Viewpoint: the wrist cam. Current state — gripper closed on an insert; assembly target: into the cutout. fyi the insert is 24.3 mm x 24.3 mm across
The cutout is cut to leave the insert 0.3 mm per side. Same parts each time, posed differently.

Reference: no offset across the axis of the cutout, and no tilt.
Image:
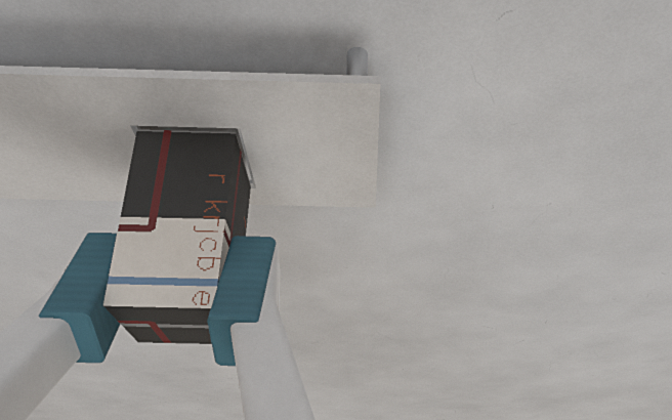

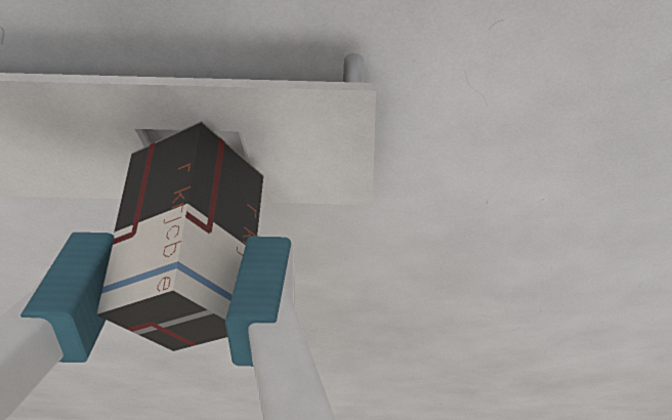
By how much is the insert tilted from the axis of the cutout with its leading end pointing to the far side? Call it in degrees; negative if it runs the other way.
+6

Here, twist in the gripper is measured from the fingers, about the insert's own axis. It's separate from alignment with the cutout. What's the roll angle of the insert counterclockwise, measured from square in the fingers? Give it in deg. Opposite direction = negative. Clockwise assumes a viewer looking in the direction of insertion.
+31

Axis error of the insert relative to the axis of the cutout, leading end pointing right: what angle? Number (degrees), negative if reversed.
+1

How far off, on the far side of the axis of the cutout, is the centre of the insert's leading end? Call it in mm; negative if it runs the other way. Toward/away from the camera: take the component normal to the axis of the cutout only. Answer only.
-2.9

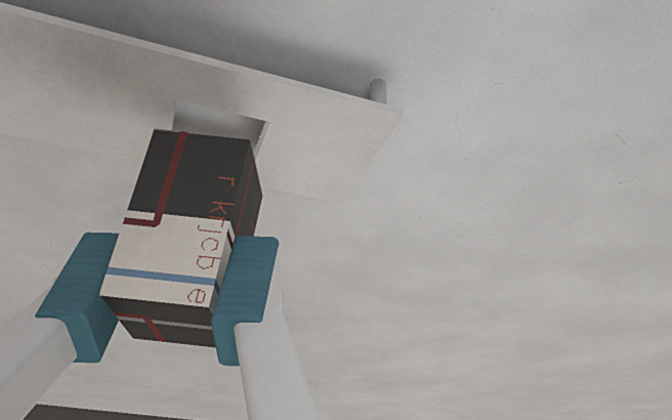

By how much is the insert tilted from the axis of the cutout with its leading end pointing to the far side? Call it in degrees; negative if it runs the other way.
+3

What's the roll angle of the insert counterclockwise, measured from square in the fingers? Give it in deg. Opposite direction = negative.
0

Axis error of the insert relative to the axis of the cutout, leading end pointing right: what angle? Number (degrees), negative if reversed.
+7

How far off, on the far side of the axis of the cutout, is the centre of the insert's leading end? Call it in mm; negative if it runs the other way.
-14.8

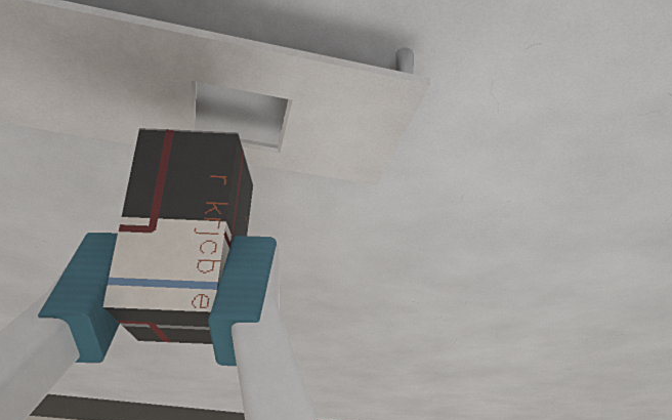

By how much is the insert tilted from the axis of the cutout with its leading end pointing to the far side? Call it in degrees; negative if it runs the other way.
0

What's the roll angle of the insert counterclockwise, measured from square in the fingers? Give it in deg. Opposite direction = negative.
0

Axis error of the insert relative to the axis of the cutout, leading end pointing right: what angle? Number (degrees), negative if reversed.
+1

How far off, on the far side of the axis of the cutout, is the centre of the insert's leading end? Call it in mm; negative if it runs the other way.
-8.2

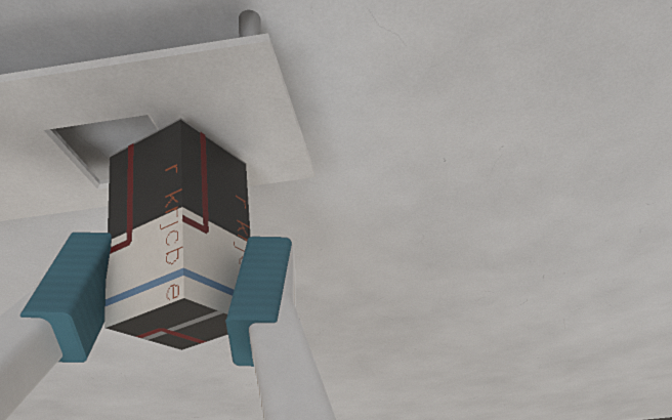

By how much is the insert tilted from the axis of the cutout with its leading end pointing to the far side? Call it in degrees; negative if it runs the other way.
-1

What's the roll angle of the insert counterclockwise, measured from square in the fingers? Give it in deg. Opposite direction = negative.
+30

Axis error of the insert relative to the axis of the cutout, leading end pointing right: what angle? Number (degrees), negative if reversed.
-2
